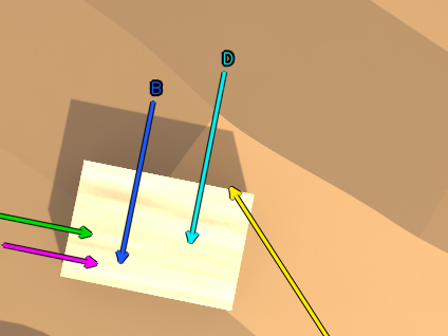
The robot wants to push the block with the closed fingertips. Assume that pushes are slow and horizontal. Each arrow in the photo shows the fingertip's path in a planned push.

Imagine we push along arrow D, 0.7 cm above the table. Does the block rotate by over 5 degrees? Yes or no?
Yes
